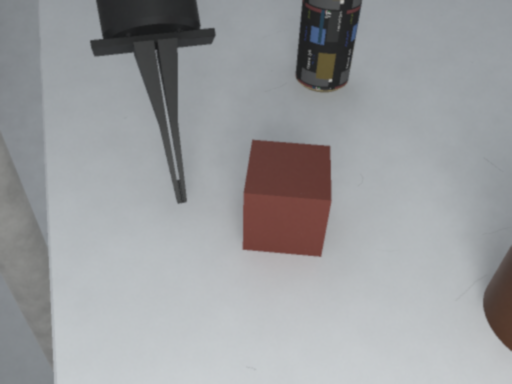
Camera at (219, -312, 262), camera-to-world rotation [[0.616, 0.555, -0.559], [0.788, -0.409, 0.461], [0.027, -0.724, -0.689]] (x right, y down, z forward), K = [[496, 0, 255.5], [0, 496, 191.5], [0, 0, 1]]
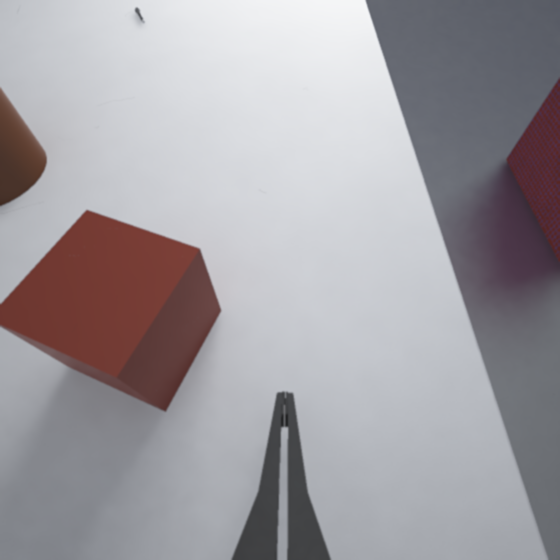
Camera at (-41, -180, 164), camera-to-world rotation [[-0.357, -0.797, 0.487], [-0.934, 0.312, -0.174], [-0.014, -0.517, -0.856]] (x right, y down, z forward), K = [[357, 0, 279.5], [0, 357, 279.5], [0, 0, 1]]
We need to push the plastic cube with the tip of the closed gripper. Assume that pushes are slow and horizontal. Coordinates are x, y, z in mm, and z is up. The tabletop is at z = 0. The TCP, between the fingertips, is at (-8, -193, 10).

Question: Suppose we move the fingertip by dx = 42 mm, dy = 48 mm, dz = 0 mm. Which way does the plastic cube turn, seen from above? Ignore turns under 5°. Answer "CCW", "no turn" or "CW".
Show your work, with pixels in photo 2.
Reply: The push goes from (285, 397) to (152, 348).
In photo 2, it goes mostly left.
The center of mass is at (127, 313). Projected to the push's height, it's at (141, 329).
The push's line passes below the center of mass.
Pushing left, below the center of mass, turns it clockwise.
Answer: CW
